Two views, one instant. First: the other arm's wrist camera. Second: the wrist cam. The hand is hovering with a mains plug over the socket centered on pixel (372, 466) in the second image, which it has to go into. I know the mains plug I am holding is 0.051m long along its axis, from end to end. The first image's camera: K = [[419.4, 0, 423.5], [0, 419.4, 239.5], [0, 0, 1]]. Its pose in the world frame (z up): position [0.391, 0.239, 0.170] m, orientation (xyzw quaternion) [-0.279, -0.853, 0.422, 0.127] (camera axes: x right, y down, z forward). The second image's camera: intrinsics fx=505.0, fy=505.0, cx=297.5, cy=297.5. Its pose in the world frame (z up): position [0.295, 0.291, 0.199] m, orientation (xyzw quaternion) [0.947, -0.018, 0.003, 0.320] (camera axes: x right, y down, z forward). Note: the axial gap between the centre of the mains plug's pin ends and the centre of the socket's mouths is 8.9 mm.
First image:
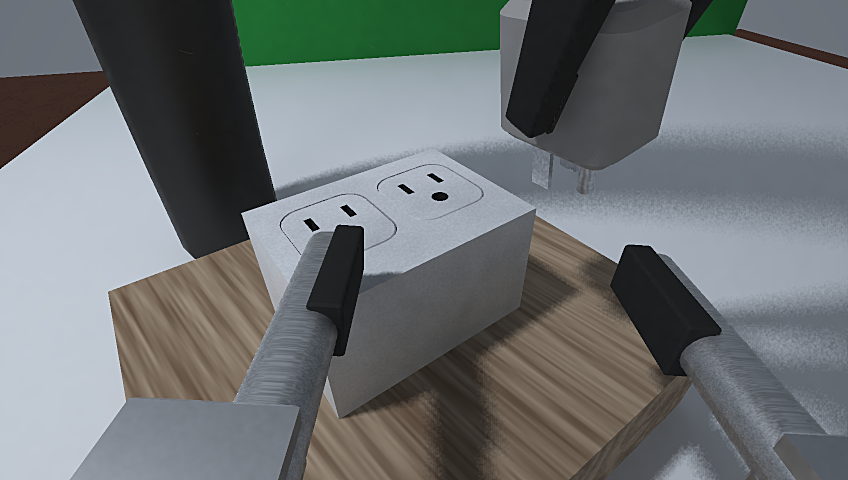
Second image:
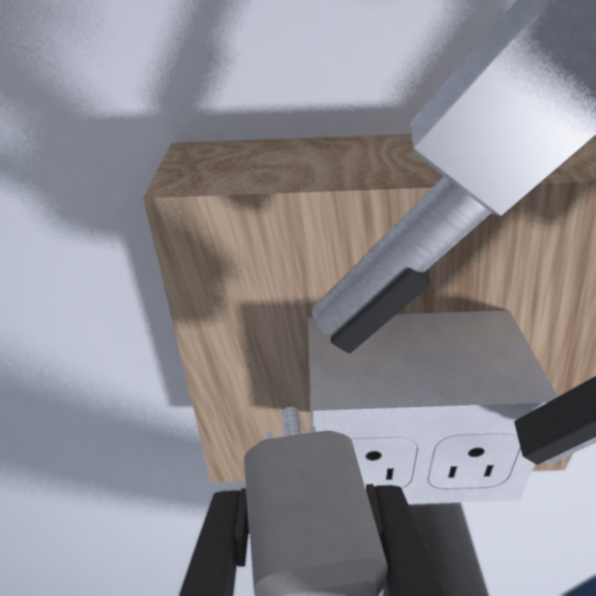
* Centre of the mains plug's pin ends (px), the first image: (568, 183)
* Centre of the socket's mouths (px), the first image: (429, 189)
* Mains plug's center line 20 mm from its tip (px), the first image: (575, 122)
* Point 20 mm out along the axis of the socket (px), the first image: (428, 134)
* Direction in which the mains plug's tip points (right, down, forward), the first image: [0.13, 0.74, 0.66]
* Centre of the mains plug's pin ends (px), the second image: (290, 424)
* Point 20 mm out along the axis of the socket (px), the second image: (381, 521)
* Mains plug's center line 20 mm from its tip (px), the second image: (301, 486)
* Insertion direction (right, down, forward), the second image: [-0.02, -0.61, 0.80]
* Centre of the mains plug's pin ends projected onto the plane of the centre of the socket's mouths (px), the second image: (290, 400)
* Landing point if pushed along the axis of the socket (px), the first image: (563, 207)
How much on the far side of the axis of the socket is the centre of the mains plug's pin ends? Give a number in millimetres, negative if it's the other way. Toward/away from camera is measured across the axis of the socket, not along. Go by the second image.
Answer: -36.9
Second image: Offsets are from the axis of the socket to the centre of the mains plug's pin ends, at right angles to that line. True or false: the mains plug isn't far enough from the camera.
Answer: True
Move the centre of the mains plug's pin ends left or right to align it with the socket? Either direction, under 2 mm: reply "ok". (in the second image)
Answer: Right
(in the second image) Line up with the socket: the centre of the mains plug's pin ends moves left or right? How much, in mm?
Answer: 24.5 mm right
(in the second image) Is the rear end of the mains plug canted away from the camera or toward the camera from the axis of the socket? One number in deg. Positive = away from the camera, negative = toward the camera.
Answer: 1.2
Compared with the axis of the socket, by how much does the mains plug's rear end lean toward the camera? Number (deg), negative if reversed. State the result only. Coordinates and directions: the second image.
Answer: -1.2
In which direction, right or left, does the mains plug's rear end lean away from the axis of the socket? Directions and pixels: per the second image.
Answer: Right
